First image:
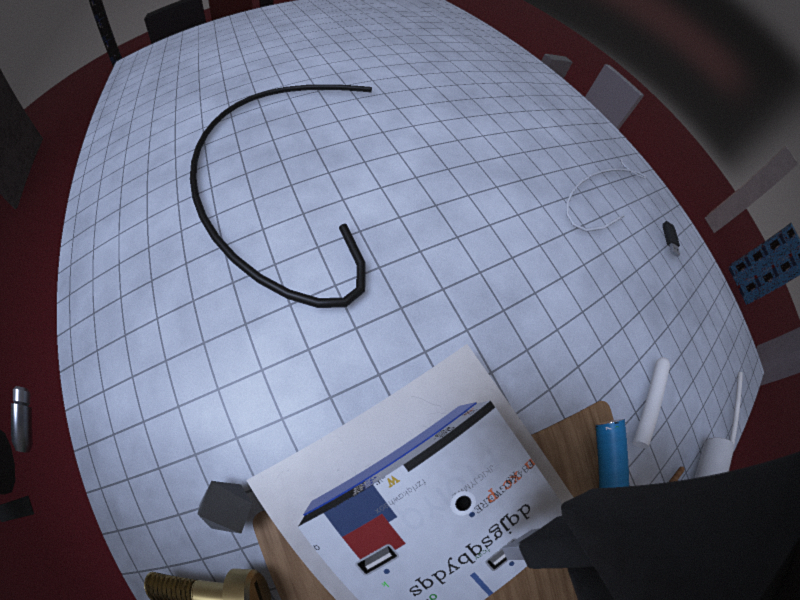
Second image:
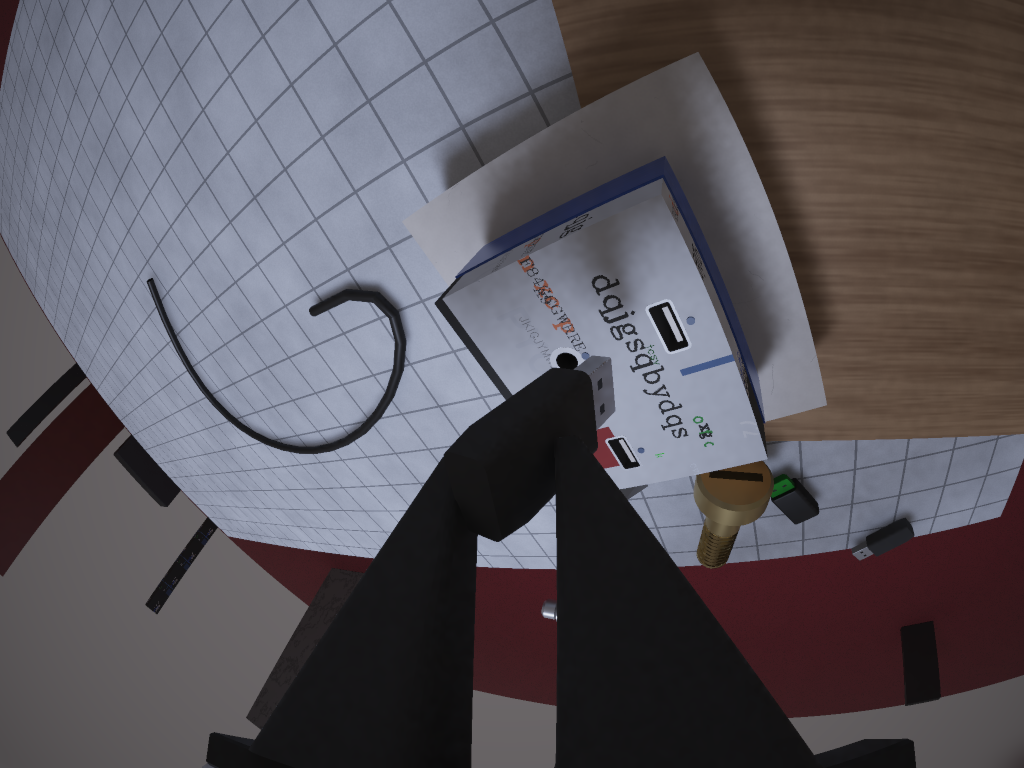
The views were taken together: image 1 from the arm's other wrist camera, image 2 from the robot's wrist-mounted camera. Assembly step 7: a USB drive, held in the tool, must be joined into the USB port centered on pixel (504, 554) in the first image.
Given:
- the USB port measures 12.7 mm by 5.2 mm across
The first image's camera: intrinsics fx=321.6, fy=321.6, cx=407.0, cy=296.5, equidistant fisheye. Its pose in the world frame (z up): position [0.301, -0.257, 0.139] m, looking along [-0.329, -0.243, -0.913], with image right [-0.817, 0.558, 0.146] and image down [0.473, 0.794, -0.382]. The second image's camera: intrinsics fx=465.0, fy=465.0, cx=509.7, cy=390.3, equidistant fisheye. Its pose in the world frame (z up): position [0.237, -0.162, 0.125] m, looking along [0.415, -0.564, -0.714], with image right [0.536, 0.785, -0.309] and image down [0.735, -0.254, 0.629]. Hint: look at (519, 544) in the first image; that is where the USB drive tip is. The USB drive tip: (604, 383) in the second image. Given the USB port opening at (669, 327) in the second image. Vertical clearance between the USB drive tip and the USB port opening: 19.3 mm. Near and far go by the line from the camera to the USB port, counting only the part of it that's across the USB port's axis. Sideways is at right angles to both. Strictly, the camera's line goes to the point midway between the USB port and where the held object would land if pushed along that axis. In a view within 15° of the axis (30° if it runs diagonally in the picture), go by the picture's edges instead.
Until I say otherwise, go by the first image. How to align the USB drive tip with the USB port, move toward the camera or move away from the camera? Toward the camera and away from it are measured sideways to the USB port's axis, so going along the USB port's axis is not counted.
away

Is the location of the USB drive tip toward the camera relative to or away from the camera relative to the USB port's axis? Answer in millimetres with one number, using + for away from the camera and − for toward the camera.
-11

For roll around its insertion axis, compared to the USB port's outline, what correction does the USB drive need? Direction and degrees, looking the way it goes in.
Counterclockwise 18°

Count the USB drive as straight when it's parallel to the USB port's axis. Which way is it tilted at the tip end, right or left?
left

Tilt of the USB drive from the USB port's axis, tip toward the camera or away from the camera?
away

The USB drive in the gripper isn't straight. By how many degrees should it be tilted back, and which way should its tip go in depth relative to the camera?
7°, tip toward the camera
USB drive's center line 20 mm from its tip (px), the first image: (564, 539)
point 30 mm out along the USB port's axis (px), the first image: (547, 586)
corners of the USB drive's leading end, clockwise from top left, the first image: (501, 547), (531, 529), (536, 541), (507, 560)
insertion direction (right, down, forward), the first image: [-0.15, 0.38, 0.91]
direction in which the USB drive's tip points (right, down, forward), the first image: [-0.28, 0.65, 0.71]
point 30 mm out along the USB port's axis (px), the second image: (661, 416)
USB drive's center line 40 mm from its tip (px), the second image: (475, 496)
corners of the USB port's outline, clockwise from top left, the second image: (647, 308), (668, 301), (689, 346), (669, 352)
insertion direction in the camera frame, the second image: [0.31, -0.63, 0.71]
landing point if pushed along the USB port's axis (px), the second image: (616, 332)
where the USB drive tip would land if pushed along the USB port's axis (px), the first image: (494, 528)
